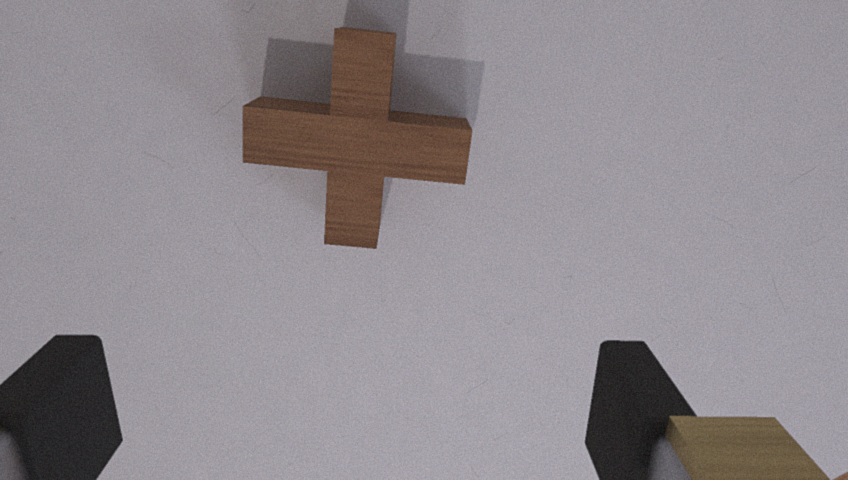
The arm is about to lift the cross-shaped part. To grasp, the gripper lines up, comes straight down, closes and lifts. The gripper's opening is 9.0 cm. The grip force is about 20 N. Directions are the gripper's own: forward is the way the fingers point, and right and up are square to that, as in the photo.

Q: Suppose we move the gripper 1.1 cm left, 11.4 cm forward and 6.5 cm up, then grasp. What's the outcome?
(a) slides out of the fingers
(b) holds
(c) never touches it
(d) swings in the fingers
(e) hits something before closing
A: b

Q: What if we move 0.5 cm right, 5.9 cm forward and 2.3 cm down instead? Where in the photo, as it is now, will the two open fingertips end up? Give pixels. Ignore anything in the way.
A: (242, 332) and (542, 336)

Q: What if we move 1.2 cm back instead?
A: (79, 434) and (611, 437)

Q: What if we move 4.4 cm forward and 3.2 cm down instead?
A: (210, 389) and (531, 391)

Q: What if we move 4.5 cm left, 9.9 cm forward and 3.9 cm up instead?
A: (100, 100) and (381, 105)

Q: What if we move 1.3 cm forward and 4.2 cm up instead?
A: (109, 155) and (599, 164)

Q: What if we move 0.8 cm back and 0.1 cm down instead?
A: (93, 421) and (602, 425)

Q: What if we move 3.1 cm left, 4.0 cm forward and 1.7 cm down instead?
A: (80, 351) and (423, 354)
